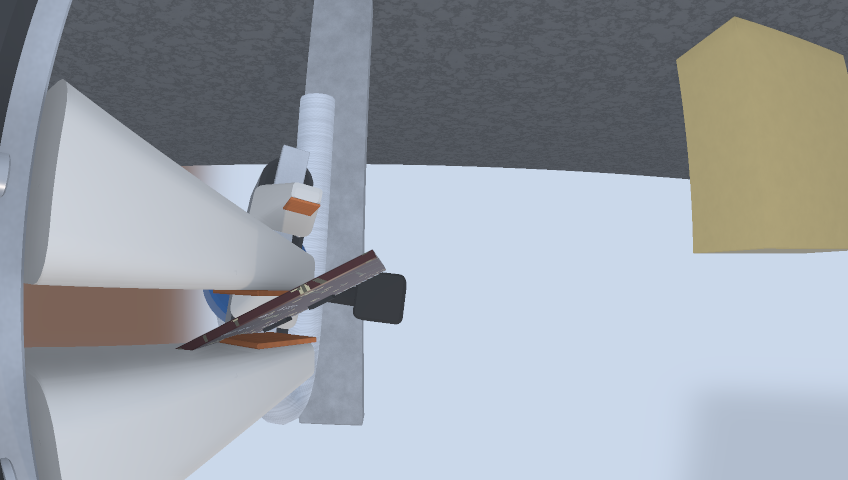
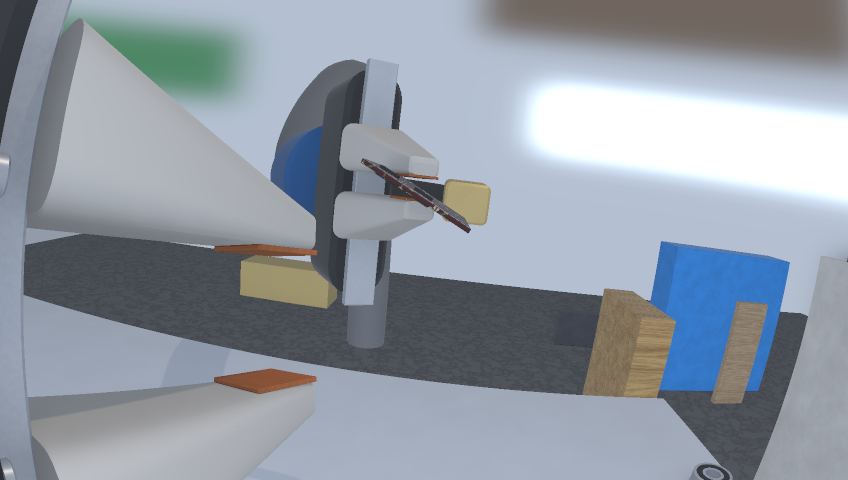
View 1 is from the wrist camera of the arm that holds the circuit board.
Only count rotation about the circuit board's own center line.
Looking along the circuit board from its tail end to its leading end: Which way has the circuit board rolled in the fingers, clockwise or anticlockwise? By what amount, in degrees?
anticlockwise, 27°
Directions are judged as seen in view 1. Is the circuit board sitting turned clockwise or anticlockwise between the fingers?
anticlockwise
